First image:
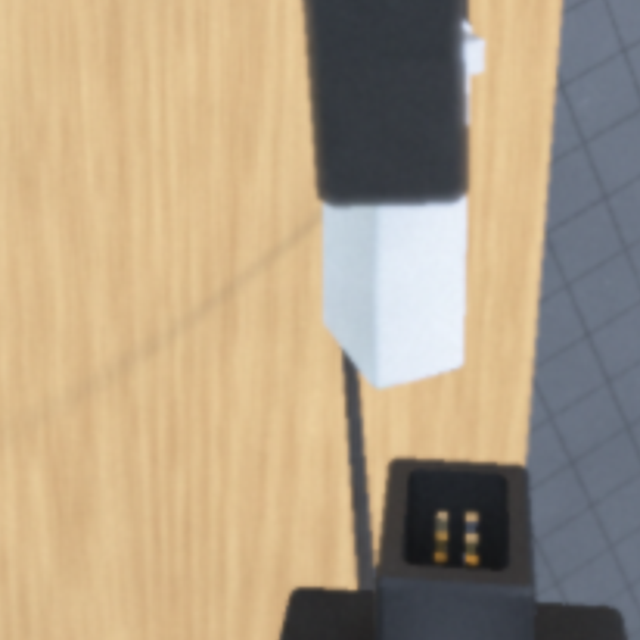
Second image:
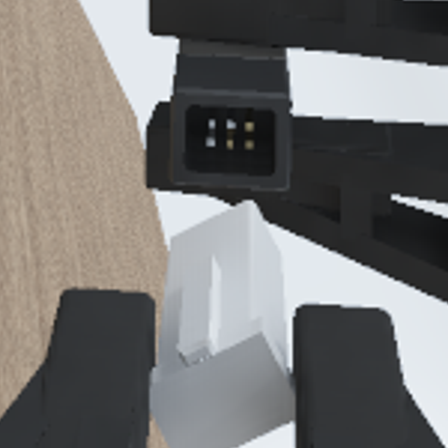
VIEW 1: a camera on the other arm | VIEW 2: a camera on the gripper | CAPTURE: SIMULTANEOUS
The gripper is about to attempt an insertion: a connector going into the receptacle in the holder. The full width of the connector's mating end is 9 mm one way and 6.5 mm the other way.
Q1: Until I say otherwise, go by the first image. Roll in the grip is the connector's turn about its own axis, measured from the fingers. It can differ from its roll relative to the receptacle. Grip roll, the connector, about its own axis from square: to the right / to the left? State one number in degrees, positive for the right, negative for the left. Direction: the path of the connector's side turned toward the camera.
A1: 29

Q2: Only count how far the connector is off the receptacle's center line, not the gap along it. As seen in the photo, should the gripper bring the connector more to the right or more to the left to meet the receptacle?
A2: It should bring it more to the right.

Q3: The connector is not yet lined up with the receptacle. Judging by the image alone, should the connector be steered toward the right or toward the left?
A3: Toward the right

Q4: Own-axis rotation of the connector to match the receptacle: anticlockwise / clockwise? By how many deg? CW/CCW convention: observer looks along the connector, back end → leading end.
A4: 29° clockwise
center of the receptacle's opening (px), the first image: (456, 516)
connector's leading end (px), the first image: (390, 345)
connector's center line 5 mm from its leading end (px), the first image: (391, 274)
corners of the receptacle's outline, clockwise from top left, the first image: (408, 468), (507, 473), (510, 571), (400, 564)
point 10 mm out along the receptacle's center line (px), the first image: (460, 381)
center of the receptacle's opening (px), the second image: (230, 140)
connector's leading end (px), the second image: (225, 247)
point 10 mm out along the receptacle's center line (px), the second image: (229, 186)
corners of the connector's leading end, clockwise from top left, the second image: (167, 236), (252, 195), (284, 258), (199, 299)
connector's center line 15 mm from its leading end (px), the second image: (223, 345)
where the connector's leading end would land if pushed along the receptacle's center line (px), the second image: (227, 185)
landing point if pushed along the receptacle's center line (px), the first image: (388, 510)
